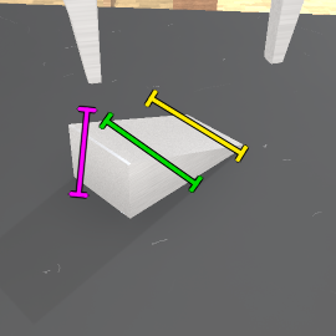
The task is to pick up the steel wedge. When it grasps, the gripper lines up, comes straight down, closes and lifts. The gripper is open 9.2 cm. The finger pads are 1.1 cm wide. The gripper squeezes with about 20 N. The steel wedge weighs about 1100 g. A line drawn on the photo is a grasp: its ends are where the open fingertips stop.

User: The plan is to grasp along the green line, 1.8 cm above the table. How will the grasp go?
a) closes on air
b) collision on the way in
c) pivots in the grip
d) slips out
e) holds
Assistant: e
